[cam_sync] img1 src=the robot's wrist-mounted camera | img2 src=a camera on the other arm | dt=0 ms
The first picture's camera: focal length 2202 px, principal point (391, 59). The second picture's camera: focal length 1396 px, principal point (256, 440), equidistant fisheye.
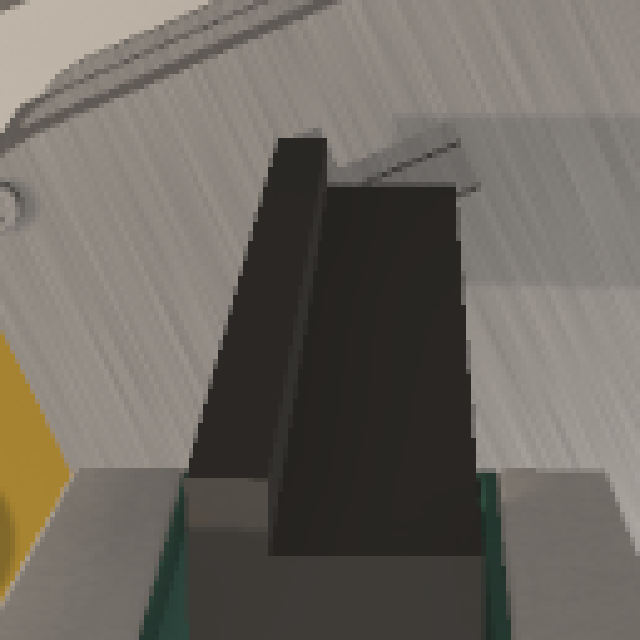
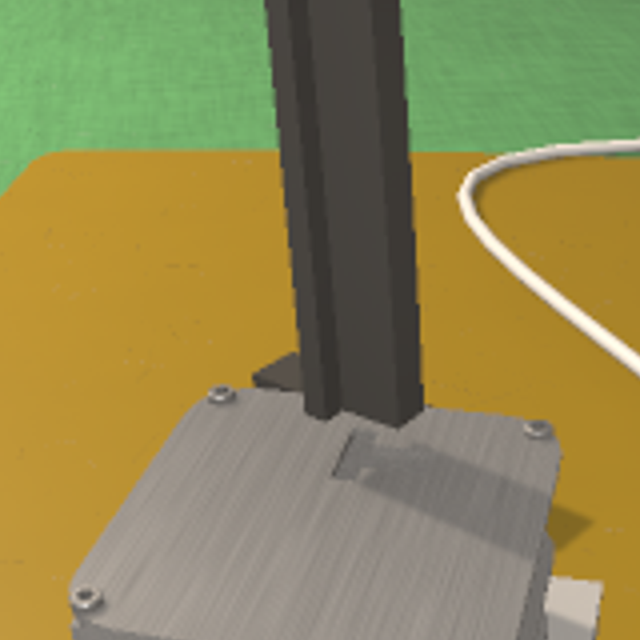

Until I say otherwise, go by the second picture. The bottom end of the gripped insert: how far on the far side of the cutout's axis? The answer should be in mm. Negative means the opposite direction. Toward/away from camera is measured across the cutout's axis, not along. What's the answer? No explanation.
0.6
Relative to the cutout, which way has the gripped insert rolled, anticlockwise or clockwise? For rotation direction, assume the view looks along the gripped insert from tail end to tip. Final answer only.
Clockwise
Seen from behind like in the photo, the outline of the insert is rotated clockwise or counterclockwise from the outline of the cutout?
clockwise
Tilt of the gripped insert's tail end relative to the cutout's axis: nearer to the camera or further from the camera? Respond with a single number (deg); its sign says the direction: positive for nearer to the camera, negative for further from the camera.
-0.7
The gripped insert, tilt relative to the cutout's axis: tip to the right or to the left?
Right
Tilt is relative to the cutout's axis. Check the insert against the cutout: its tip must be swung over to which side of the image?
Left
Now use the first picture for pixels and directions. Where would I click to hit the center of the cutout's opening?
(387, 188)
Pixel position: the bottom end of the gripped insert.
(366, 223)
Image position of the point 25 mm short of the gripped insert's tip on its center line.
(361, 293)
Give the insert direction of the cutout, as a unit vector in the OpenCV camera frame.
[-0.03, -0.18, 0.98]
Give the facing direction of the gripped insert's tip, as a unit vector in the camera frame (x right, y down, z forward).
[0.01, -0.19, 0.98]
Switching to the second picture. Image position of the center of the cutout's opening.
(387, 458)
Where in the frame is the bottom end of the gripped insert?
(372, 407)
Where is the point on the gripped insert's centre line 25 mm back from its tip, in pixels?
(364, 289)
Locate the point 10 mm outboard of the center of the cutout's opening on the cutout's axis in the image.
(386, 414)
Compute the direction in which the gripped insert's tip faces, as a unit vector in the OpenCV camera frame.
[0.10, 0.85, 0.51]
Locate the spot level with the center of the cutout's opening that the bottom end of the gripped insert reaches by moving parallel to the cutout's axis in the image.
(373, 456)
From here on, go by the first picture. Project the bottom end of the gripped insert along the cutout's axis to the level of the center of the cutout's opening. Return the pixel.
(365, 198)
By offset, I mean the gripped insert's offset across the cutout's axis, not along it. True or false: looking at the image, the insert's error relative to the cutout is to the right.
False
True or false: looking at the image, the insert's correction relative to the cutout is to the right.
True
